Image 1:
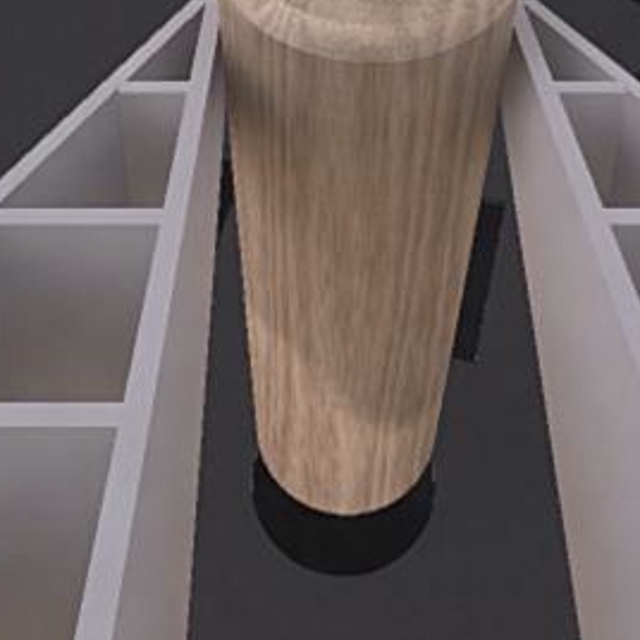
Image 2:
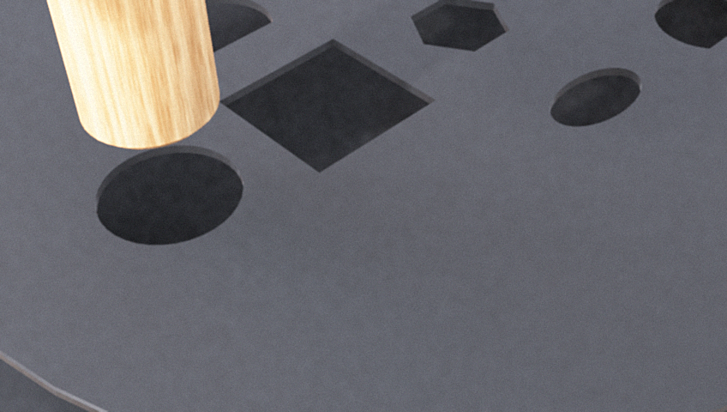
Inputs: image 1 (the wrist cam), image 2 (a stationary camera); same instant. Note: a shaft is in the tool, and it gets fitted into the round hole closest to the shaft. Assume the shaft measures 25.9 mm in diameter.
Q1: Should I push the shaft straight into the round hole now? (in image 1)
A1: Yes. It's lined up and straight, so push it straight in.
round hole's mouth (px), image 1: [343, 480]
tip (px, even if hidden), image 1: [345, 429]
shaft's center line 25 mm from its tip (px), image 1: [349, 353]
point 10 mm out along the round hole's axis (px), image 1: [344, 456]
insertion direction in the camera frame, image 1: [0.00, 0.63, 0.77]
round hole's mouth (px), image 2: [169, 192]
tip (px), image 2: [151, 111]
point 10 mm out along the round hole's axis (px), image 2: [161, 154]
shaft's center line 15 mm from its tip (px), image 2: [137, 44]
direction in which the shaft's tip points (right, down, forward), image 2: [0.04, 0.73, 0.68]
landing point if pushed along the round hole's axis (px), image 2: [169, 192]
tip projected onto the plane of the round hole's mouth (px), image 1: [343, 480]
